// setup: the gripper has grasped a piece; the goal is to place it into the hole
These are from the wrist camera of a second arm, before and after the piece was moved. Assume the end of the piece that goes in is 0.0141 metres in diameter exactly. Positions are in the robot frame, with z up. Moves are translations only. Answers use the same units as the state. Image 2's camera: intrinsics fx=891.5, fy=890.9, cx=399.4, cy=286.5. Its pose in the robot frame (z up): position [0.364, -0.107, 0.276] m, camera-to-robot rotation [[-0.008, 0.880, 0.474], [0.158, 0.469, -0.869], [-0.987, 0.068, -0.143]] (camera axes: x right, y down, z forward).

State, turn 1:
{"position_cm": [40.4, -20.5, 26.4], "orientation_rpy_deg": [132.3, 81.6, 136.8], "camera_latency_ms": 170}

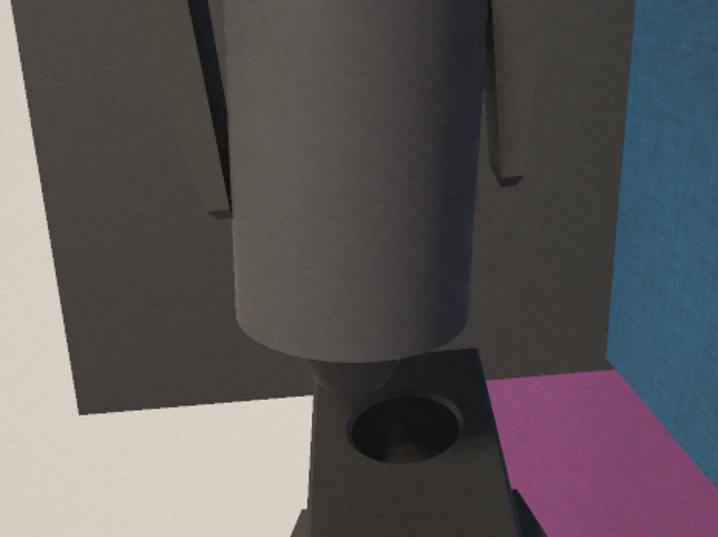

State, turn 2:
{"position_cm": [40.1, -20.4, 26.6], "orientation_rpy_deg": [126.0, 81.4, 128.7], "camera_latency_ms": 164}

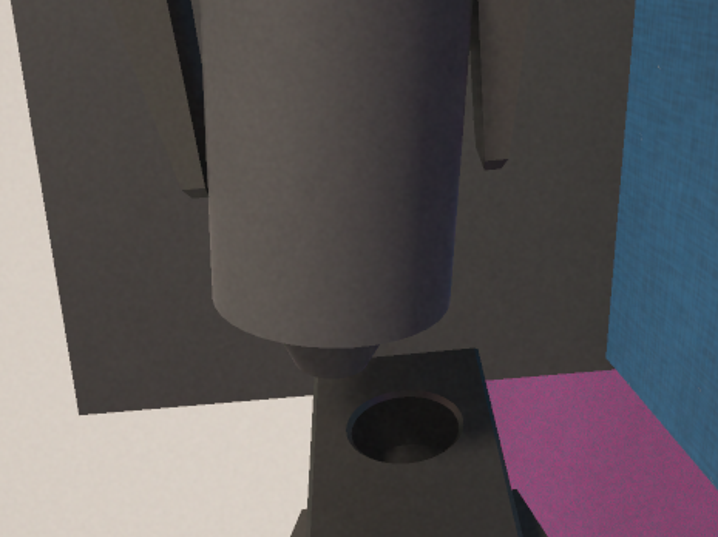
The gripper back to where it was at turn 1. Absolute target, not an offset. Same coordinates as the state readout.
[40.4, -20.5, 26.4]
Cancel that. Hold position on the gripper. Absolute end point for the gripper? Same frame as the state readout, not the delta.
[40.1, -20.4, 26.6]
